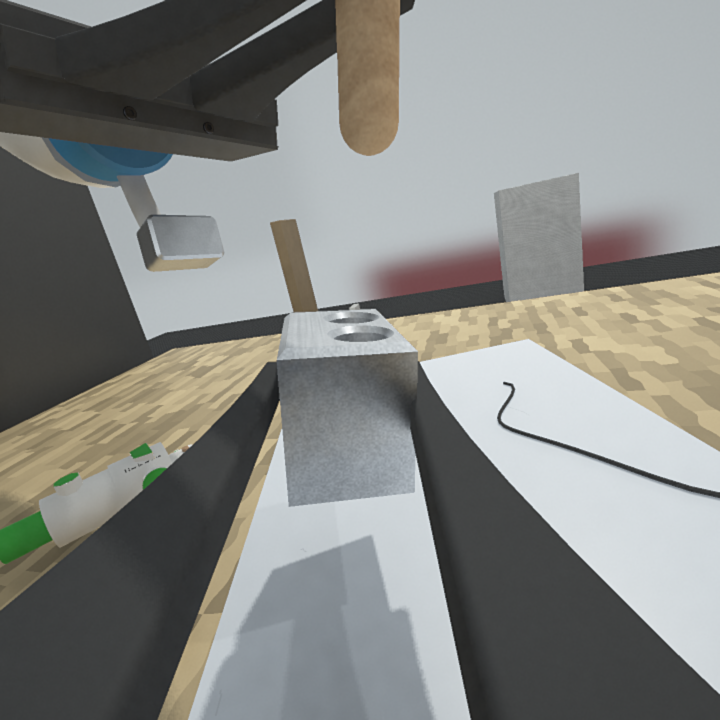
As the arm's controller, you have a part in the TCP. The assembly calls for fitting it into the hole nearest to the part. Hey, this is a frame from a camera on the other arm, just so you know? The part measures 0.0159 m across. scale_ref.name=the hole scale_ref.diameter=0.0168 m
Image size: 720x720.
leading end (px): [369, 154]
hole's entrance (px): [360, 333]
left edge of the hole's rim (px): [333, 333]
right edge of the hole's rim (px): [388, 332]
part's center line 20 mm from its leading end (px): [368, 69]
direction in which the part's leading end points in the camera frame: [0.02, 0.96, 0.28]
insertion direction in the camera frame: [0.02, 0.96, 0.28]
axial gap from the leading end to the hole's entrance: 49.6 mm
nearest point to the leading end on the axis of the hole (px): [357, 154]
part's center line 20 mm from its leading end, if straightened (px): [368, 69]
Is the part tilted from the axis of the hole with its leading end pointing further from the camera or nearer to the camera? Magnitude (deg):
0 degrees
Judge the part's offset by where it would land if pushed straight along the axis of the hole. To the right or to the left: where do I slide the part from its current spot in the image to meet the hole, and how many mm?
To the left, 3.3 mm
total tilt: 0 degrees
